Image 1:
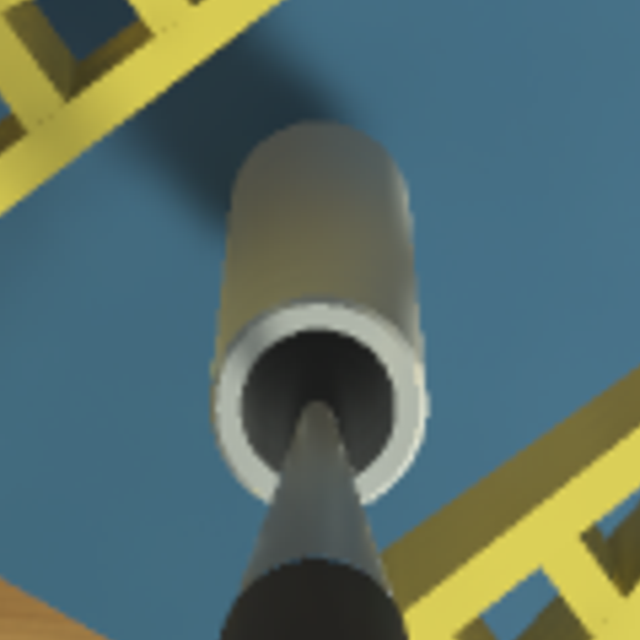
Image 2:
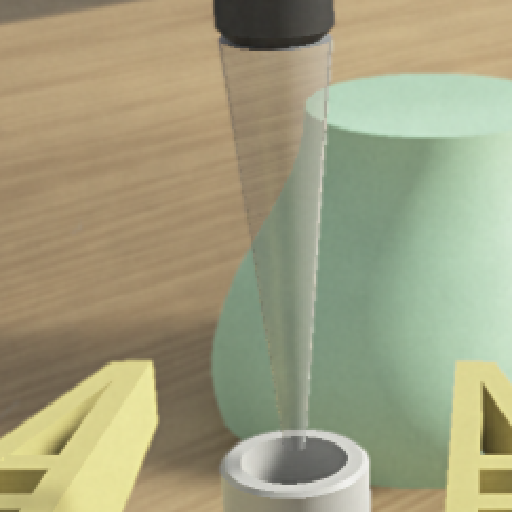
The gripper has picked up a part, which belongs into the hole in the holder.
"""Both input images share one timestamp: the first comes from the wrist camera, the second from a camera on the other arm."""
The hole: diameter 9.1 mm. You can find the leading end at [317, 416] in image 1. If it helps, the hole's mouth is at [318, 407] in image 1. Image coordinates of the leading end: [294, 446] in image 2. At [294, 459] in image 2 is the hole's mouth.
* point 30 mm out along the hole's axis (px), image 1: [316, 597]
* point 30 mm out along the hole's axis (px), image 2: [278, 116]
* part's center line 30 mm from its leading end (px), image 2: [278, 100]
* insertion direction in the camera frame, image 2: [-0.01, 0.91, 0.41]
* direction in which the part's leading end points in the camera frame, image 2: [-0.01, 0.91, 0.41]
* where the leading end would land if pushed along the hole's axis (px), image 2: [295, 460]
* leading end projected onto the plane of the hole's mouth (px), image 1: [317, 409]
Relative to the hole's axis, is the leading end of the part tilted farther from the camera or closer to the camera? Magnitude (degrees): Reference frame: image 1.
0 deg
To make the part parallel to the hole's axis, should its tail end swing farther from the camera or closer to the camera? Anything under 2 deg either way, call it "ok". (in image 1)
ok
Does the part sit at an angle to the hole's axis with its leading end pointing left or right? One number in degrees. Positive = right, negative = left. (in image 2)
0
